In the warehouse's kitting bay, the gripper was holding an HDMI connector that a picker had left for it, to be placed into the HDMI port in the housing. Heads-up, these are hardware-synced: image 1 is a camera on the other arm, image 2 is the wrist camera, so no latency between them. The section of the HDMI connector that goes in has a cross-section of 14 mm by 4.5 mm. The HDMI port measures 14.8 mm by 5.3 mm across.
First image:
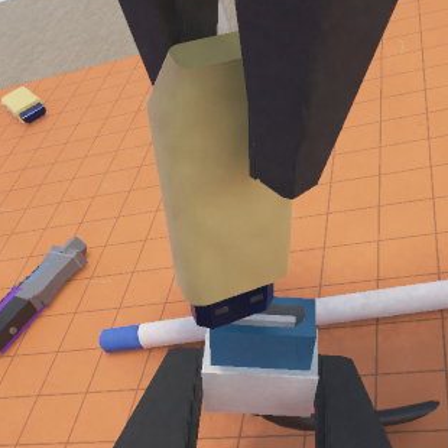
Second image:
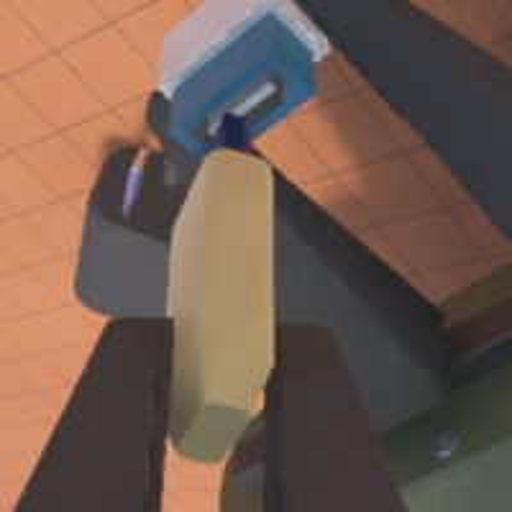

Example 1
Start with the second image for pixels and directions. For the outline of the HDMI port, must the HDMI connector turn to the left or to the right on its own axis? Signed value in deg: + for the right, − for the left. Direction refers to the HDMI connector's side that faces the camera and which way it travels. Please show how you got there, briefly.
Across its tip, its midline runs from (206, 149) to (238, 159)
Matched to the HDMI port, that would run from (211, 144) to (234, 164)
So it's rolled about 27° to the left
So: 27

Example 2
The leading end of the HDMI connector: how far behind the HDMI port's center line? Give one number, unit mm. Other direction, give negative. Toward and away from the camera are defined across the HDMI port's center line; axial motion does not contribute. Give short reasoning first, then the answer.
The second image: tip at (222, 154), HDMI port at (240, 113)
The first image: tip at (235, 310), HDMI port at (263, 314)
Let g be the gap along the axis, d the offset away from the second image's camera, and s the offset to the right in the second image
s ≈ -2.3 mm
In the second image it looks 5.4 mm out along the axis: 0.57 g + 0.82 d + 0.01 s = 5.4
In the first image it looks 0.3 mm out along the axis: 0.65 g - 0.56 d - 0.51 s = 0.3
Solving: g = 2.7 mm, d = 4.7 mm
So: 4.7

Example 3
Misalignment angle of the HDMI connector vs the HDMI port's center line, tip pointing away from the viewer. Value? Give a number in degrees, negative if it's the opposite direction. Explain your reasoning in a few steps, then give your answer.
Tip at (222, 154)
30 mm back along its center line: (216, 324)
If it were straight, that would be at (216, 314)
The difference has a component of 10.4 px away from the viewer
At about 6.15 px/mm, that's 10.4 / 6.15 = 1.7 mm
Its tail end leans asin(1.7 / 30) = 3° that way, so its tip points toward the viewer
So: -3

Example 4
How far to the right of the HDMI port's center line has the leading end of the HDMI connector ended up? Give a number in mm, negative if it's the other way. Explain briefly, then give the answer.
Tip at (222, 154), HDMI port at (240, 113)
Gap along the axis ≈ 2.6 mm
Pushed straight in, it lands at (223, 142)
Its miss has a component of 17.1 px to the left
Scale that way ≈ 7.51 px/mm
Offset = 17.1 / 7.51 = 2.3 mm
So: -2.3
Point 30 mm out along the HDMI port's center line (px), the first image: (273, 170)
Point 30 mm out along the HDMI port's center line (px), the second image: (238, 268)
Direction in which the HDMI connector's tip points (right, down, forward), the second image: [0.04, -0.75, 0.66]
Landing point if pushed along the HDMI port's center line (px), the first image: (234, 320)
